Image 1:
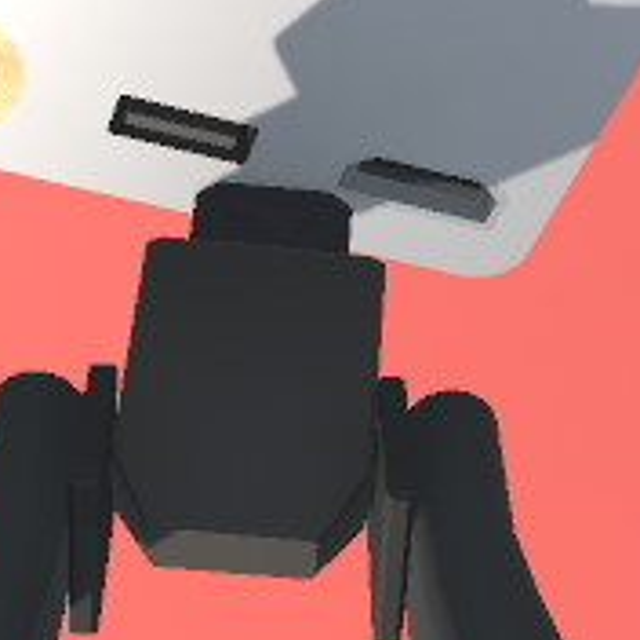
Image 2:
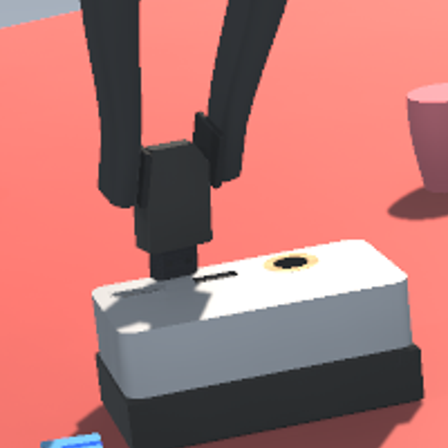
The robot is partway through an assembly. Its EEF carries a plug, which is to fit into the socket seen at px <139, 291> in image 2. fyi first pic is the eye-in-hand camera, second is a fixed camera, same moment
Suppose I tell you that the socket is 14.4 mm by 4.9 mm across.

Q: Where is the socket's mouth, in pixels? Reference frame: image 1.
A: [420, 187]
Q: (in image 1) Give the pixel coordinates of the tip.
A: [274, 202]
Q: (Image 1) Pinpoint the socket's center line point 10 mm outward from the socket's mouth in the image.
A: [423, 272]
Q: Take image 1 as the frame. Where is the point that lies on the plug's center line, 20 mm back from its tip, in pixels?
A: [253, 376]
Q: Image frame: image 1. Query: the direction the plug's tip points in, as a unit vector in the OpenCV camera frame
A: [0.03, -0.77, 0.63]
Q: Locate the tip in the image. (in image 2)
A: [175, 275]
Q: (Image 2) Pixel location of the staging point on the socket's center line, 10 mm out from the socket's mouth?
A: [134, 257]
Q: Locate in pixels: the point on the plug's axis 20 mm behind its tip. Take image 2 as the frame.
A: [172, 206]
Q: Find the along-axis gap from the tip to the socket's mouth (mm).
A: 1
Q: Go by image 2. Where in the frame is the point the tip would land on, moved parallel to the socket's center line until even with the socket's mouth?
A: [176, 277]
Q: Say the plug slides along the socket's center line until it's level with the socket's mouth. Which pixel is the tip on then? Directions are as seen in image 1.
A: [274, 197]
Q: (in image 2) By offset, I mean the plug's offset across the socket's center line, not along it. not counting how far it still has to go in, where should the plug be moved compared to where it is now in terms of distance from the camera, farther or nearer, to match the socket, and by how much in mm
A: nearer, 8 mm
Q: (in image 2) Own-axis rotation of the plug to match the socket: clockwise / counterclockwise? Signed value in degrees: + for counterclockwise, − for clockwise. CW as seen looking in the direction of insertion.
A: -15
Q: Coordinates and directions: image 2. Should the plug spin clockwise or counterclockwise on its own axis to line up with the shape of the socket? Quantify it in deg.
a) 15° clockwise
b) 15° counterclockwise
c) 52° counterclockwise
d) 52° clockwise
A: a
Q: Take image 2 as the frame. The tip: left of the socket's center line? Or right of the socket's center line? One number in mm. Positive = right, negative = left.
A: +11
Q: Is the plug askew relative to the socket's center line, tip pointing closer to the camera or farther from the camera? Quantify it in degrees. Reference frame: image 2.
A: 1° closer
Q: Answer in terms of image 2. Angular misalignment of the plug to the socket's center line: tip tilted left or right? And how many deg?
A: 4° left
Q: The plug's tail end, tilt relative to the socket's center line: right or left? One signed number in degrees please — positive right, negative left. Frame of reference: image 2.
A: +4
